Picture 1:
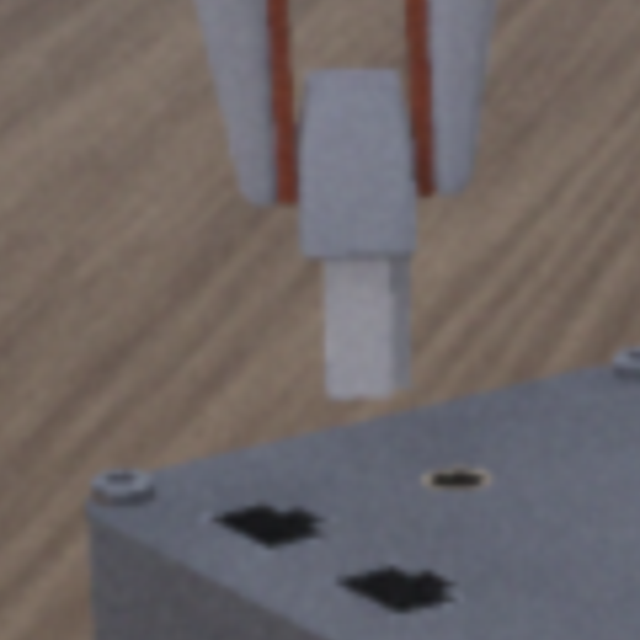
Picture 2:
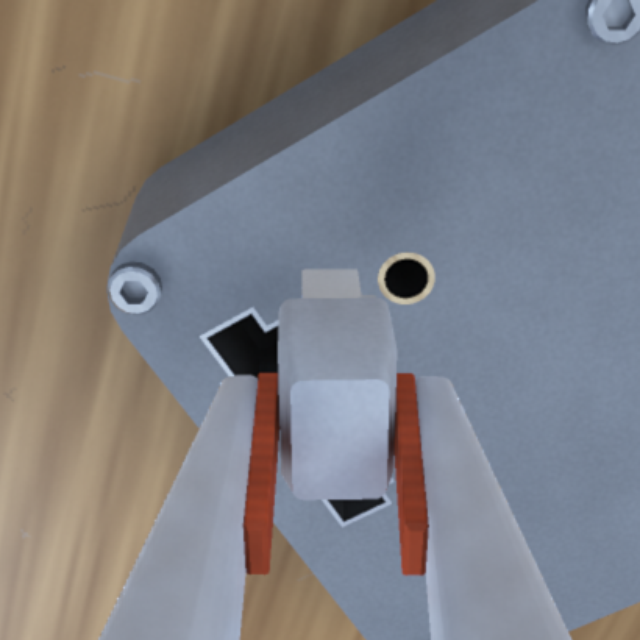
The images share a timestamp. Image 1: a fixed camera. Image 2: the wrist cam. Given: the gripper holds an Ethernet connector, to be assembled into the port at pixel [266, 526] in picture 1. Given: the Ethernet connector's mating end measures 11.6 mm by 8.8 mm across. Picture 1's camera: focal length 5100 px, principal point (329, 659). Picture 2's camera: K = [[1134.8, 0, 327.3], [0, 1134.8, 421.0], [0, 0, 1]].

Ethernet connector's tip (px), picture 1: (358, 386)
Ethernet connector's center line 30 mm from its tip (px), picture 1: (353, 99)
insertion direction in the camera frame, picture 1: [0.04, 0.93, 0.36]
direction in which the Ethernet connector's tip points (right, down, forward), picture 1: [0.02, 0.96, 0.27]
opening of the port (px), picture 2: (253, 359)
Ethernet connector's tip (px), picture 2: (329, 314)
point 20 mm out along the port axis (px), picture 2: (245, 442)
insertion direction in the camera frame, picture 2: [-0.01, -0.54, 0.84]
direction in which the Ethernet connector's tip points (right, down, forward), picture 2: [-0.03, -0.47, 0.88]
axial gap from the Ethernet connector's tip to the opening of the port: 10.6 mm
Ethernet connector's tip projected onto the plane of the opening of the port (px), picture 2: (329, 276)
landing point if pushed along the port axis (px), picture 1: (361, 482)

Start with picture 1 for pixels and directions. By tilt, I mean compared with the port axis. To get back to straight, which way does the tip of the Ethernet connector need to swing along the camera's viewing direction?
Away from the camera

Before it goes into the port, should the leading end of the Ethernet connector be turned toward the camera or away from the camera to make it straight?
away

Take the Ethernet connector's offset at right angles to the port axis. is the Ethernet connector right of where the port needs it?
yes

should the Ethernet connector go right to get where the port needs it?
no

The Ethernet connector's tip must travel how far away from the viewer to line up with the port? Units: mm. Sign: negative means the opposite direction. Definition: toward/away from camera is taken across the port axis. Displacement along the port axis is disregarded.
-12.5

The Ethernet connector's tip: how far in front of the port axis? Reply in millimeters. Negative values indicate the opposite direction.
-12.5

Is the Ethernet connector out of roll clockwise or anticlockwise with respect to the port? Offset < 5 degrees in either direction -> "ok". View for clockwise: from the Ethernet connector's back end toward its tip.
clockwise

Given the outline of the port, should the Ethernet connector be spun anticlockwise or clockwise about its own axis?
anticlockwise

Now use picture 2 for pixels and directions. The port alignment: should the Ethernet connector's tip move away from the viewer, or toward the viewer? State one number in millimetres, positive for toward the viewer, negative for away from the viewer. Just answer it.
-13.0

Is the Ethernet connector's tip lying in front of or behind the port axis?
in front
